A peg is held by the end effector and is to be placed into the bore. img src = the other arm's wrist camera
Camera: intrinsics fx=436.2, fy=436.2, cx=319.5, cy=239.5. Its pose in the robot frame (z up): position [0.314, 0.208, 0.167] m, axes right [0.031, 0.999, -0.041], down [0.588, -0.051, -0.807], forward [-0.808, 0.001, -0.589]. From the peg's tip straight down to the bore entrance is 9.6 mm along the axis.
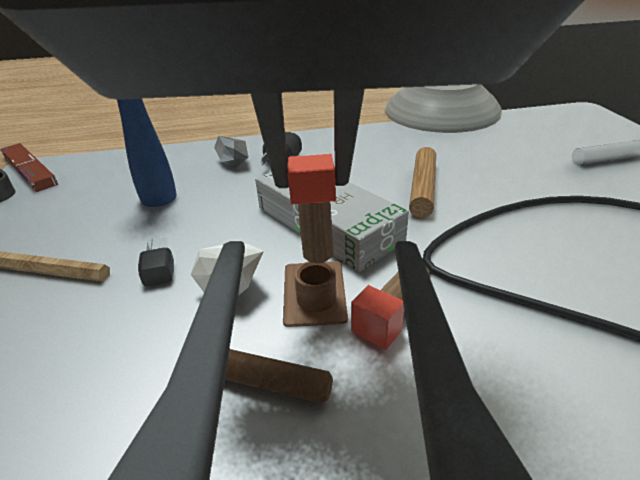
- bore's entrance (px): [314, 272]
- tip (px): [318, 257]
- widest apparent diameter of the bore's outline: 31 px
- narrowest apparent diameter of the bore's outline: 20 px
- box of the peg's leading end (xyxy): [307, 251, 330, 263]
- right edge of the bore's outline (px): [330, 271]
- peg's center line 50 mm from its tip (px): [310, 163]
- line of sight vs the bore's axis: 50 degrees
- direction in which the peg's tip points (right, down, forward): [0.07, 0.87, 0.49]
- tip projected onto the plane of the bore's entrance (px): [319, 271]
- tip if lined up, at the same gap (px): [314, 258]
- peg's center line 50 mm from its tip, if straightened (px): [313, 168]

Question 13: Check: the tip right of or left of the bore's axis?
right

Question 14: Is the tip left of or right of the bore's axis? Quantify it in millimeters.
right, 2.3 mm

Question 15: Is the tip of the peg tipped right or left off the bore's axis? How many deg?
right, 1 degree

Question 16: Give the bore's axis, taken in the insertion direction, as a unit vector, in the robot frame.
[0.00, 0.00, -1.00]

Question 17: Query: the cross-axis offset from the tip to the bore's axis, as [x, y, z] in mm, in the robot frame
[0.7, -2.3, 0.0]

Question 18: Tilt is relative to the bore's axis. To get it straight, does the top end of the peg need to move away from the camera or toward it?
Toward

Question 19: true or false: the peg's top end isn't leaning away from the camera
false

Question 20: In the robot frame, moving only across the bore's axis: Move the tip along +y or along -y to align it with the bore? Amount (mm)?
-y, 2.3 mm
